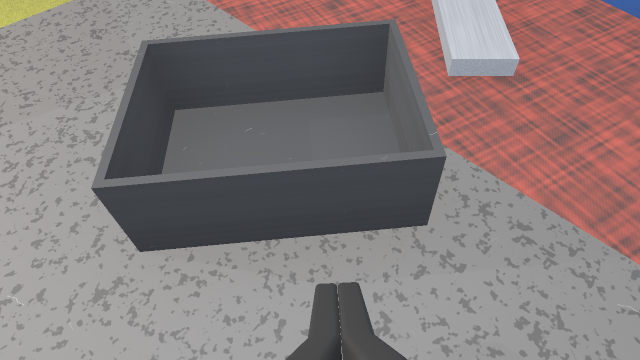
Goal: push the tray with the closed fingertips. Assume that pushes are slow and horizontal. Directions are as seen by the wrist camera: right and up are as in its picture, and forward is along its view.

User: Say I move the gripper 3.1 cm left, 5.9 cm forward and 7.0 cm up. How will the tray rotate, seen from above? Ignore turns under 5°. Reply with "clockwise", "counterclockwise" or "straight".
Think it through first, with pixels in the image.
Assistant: The push goes from [337, 296] to [272, 127].
In the image, it goes mostly up.
The center of mass is at [277, 136]. Projected to the push's height, it's at [275, 125].
The push's line passes through the center of mass.
Pushing up, through the center of mass, slides it with almost no turn.
Answer: straight

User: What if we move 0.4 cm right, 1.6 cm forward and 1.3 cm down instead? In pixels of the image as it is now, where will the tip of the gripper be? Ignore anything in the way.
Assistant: [347, 317]

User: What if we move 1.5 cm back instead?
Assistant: [339, 308]
